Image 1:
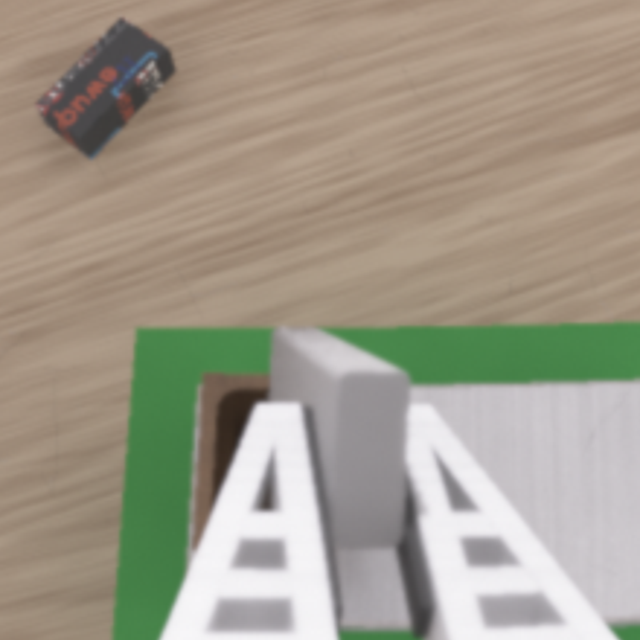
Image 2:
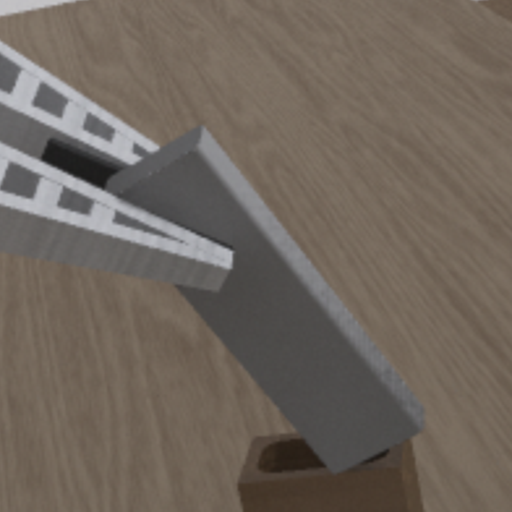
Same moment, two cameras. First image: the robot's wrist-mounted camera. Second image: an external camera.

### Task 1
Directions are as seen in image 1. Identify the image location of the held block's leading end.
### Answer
(294, 386)
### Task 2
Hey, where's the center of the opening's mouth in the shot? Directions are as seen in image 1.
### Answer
(253, 460)
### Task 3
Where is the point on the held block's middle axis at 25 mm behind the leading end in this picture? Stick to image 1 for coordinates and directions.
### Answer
(321, 412)
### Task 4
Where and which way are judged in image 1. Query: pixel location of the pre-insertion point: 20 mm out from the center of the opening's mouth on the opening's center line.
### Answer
(235, 425)
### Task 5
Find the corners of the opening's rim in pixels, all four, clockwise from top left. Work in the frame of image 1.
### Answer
(217, 388), (295, 388), (290, 535), (209, 533)
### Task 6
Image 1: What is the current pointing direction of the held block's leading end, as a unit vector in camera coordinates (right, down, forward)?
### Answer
[-0.04, 0.07, 1.00]
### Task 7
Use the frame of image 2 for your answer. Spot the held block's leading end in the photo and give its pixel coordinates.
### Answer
(378, 440)
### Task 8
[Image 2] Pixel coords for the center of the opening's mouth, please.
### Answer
(324, 451)
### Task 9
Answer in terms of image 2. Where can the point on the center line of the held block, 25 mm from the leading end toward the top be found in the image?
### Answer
(283, 324)
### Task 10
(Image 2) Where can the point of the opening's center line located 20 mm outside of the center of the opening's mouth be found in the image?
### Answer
(301, 334)
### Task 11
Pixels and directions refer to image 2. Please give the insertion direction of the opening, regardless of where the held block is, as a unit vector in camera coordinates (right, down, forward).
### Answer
[0.16, 0.91, 0.38]
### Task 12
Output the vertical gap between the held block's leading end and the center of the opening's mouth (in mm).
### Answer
3.7
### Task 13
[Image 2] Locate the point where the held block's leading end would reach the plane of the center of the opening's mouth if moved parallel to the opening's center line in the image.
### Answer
(382, 462)
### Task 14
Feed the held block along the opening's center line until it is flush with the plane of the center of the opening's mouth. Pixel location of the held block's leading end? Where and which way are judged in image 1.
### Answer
(296, 394)
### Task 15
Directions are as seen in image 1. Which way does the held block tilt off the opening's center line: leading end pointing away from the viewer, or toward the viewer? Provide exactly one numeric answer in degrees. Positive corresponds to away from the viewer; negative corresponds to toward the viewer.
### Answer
26
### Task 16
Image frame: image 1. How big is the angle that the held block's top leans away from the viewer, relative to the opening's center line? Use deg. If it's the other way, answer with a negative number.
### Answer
-26
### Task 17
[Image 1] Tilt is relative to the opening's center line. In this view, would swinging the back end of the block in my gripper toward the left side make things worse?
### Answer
No
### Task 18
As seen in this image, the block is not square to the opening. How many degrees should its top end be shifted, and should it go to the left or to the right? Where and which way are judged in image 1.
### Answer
3 degrees, to the left
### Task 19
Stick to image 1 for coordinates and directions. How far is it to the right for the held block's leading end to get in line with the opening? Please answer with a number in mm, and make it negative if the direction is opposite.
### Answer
-8.9
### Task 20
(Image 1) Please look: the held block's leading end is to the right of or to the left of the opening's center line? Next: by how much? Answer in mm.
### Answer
8.9 mm right
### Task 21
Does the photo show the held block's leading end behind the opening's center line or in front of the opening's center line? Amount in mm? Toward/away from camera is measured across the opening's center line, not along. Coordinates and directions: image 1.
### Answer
6.7 mm behind
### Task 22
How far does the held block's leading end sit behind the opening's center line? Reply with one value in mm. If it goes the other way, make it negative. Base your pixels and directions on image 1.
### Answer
6.7
